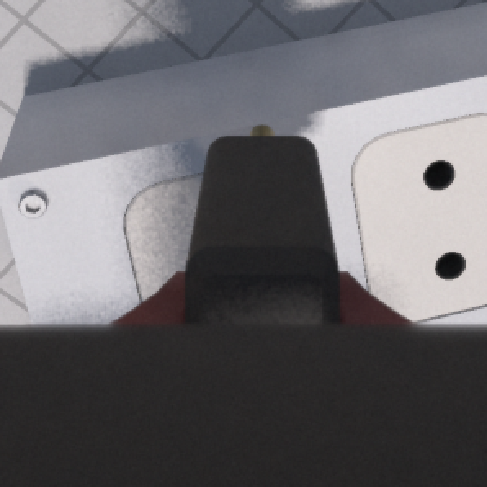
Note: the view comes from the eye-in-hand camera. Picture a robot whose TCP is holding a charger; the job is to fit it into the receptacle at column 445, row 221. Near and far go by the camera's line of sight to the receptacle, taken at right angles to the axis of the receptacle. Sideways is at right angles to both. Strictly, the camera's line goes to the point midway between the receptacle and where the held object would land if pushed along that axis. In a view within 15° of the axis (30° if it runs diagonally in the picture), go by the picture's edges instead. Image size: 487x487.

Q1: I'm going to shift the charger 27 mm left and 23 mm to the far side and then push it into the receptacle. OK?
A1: Not yet. That move goes the wrong way. Tilt the charger's rear end 4° right and 10° to the far side, pivoting on its tip. Roll it 10° counterclockwise, as seen from its rear end. Move the charger 27 mm right and 23 mm to the far side. Then slide it straight in.
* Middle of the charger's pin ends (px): x=262, y=190
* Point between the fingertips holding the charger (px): x=262, y=293
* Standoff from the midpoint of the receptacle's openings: 3 mm
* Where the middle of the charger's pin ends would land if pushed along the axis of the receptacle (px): x=259, y=180
